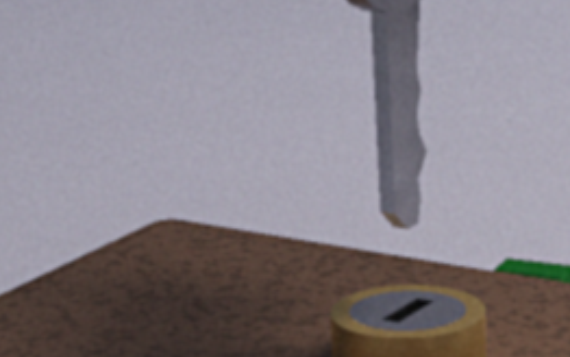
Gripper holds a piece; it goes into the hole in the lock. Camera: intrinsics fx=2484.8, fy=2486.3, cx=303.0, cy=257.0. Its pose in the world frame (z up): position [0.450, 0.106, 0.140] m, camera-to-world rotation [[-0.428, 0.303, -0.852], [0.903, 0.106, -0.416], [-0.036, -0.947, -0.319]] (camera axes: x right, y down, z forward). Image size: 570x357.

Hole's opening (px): (407, 310)
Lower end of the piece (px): (405, 225)
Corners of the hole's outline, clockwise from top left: (381, 320), (417, 298), (434, 301), (398, 323)
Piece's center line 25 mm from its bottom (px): (397, 29)
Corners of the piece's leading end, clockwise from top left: (393, 227), (403, 220), (418, 222), (408, 229)
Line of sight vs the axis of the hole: 70°
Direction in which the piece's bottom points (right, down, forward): [0.06, 0.94, 0.35]
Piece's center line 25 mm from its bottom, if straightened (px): (401, 27)
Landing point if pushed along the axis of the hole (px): (407, 307)
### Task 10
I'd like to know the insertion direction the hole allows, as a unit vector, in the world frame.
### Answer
[0.00, 0.00, -1.00]
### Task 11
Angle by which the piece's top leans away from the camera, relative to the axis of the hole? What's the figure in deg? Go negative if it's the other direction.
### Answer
-2
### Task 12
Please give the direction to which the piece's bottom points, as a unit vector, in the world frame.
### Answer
[-0.03, 0.01, -1.00]
